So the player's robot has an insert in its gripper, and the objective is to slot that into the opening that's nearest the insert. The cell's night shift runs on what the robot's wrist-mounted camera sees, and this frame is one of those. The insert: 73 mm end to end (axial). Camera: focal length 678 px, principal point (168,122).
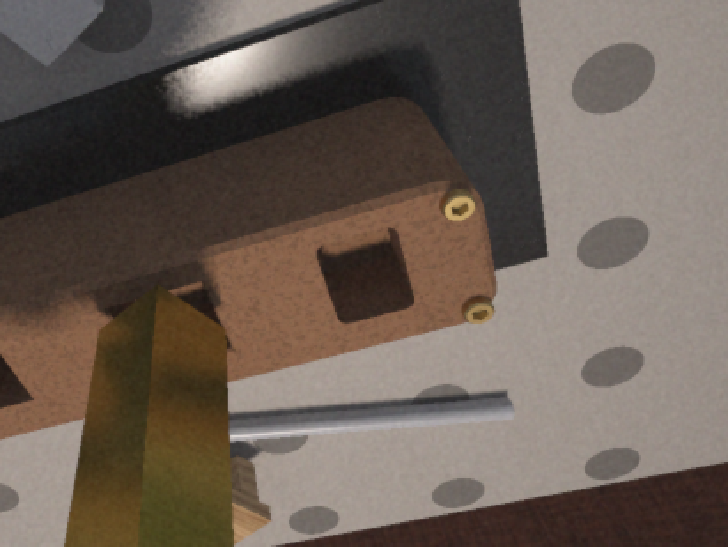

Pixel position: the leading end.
(162,329)
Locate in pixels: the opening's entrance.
(171,330)
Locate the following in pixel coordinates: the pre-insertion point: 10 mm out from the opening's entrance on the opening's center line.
(171,366)
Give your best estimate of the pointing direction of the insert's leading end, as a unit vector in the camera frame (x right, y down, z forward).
[0.04, -0.53, 0.85]
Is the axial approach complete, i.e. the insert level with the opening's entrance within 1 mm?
No
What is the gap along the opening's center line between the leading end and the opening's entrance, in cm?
0.5 cm
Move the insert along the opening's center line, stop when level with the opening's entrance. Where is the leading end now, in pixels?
(162,313)
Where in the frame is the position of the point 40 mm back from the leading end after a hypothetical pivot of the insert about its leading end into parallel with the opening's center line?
(162,518)
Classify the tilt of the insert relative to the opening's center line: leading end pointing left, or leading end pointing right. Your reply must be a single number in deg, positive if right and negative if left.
+3
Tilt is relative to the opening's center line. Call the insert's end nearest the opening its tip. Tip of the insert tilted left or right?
Right
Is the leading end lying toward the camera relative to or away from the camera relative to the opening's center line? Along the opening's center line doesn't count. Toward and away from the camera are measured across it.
Toward
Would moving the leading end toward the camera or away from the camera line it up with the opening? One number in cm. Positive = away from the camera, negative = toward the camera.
+0.5
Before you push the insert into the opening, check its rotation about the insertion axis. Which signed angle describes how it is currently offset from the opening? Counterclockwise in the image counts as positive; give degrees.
+28°
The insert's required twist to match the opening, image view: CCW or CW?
CW
